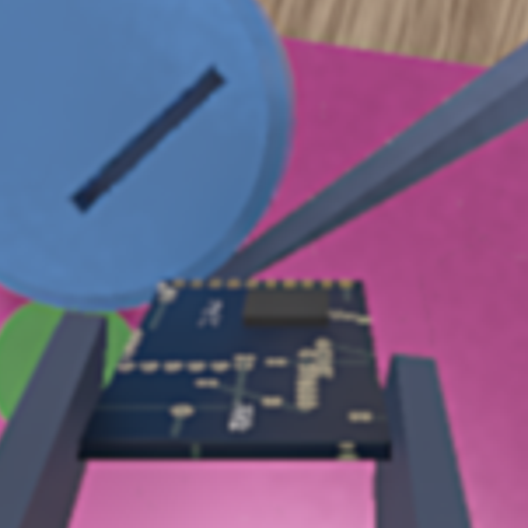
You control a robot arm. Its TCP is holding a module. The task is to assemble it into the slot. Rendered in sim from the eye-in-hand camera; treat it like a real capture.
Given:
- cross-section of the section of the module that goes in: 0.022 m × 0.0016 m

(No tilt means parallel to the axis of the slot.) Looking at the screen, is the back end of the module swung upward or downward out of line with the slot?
downward
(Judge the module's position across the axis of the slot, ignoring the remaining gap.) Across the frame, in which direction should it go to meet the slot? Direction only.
left
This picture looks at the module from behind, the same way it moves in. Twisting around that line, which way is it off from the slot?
Clockwise.
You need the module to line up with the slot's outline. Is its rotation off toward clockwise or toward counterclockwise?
It's off toward clockwise.
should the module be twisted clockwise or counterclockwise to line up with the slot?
counterclockwise
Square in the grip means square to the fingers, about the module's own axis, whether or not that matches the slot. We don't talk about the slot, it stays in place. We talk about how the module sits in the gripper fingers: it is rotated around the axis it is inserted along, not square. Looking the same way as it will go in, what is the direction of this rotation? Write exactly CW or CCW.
CCW
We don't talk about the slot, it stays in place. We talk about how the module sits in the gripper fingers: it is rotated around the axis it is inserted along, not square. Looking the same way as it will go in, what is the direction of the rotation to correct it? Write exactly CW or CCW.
CW
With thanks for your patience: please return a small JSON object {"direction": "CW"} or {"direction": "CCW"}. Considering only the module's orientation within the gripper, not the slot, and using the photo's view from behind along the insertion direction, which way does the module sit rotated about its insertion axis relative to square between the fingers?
{"direction": "CCW"}
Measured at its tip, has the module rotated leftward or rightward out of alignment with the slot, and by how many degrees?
Leftward, 3°
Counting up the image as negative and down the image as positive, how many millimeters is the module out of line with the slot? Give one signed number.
+15.4 mm
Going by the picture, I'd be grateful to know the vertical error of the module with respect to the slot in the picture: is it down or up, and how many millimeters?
Down, 15.4 mm
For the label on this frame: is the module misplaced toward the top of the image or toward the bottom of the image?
Bottom
